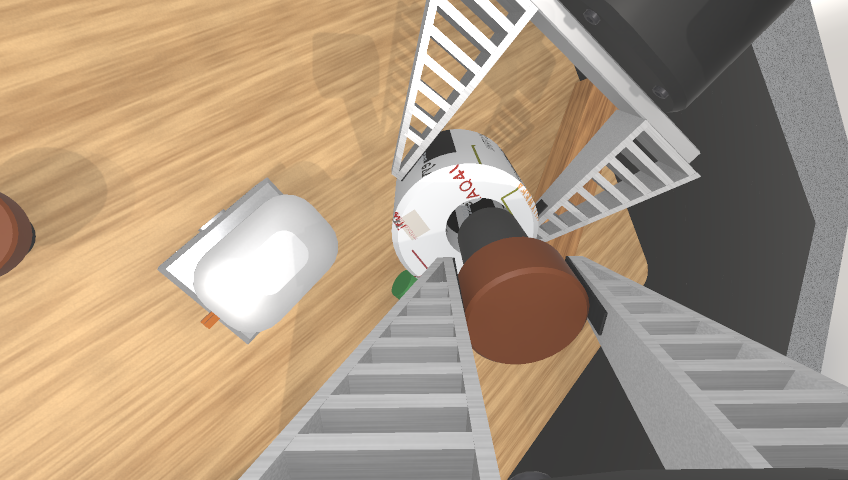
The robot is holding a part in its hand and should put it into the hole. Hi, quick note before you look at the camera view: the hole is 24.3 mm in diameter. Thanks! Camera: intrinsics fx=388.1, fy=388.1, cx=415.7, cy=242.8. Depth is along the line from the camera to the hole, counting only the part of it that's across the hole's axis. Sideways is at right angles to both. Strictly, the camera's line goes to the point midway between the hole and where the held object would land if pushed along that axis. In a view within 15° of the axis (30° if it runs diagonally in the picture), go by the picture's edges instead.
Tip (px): [488, 235]
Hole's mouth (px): [479, 228]
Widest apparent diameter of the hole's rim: 68 px
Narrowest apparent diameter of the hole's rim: 57 px
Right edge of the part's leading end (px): [518, 225]
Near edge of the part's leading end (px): [480, 209]
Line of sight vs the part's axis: 32°
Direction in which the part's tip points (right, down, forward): [-0.06, -0.51, 0.86]
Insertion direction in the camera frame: [-0.01, -0.52, 0.85]
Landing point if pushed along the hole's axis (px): [487, 230]
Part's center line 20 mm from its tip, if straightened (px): [499, 267]
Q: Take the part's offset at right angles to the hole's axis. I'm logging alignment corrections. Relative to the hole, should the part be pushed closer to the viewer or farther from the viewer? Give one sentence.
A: It should be pushed closer to the viewer.
